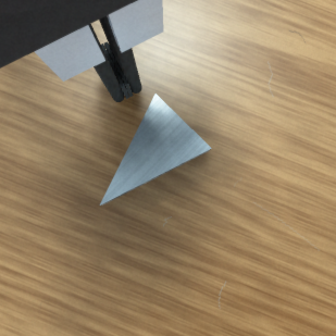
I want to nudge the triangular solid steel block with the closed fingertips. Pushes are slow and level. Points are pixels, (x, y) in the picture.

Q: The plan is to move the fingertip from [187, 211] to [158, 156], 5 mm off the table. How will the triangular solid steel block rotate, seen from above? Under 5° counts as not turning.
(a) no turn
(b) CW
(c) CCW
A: a

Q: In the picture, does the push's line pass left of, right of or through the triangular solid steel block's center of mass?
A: Through it

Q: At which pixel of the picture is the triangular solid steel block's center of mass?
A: [156, 150]

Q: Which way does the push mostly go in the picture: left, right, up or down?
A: up
